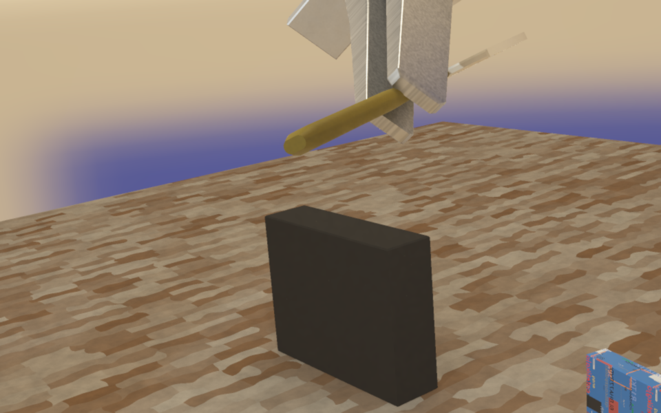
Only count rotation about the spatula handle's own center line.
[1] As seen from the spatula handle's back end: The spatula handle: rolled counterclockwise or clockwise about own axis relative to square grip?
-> Counterclockwise
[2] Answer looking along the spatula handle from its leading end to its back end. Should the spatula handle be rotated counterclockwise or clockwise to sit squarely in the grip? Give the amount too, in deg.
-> Counterclockwise, 18°
